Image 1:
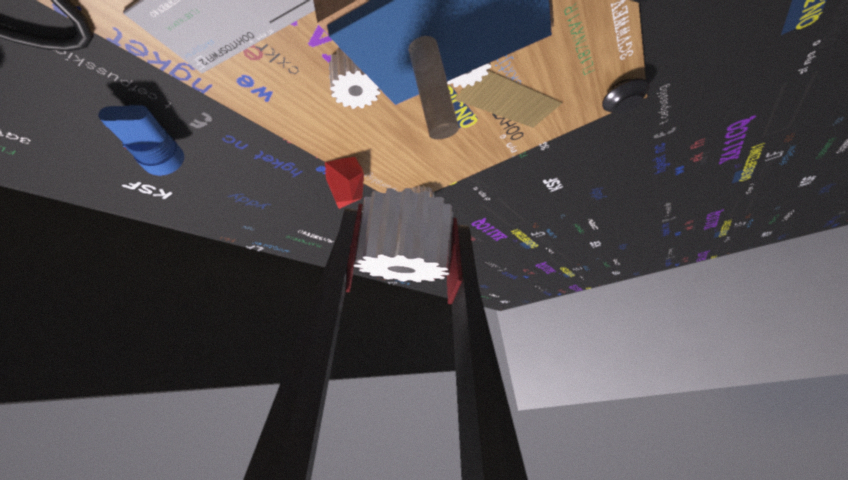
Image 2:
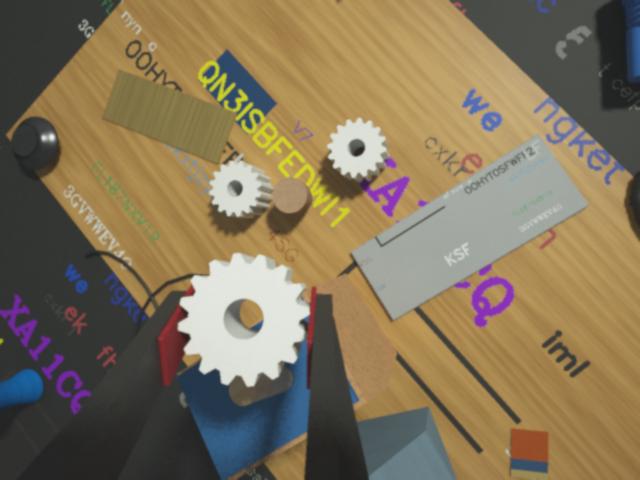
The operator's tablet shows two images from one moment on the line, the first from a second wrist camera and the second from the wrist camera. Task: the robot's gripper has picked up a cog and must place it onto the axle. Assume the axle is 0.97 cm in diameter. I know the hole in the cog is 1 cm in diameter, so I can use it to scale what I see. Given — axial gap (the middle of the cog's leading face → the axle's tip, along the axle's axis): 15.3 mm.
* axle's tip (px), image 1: (443, 131)
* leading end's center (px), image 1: (408, 208)
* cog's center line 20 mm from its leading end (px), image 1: (402, 262)
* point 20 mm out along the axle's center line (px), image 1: (458, 190)
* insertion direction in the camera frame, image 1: [-0.21, -0.95, 0.21]
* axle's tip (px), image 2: (242, 390)
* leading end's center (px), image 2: (256, 312)
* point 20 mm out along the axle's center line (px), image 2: (209, 399)
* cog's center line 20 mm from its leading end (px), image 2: (245, 318)
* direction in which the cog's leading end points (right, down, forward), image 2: [0.01, 0.08, 1.00]
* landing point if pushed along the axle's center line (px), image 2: (277, 313)
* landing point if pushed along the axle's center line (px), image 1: (399, 170)
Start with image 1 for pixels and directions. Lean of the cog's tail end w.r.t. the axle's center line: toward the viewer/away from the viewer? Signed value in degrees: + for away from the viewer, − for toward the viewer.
-9
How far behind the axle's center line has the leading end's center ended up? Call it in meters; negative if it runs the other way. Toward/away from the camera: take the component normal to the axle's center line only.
0.021
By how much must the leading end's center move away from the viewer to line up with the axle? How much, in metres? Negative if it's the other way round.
-0.021
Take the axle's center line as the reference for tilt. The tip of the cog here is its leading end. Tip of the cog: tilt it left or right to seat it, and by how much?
Left by 16°
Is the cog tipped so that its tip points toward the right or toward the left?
Its tip points toward the right.
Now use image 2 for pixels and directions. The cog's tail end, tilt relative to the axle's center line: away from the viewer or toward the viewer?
toward
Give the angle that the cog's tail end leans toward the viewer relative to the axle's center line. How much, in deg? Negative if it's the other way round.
17
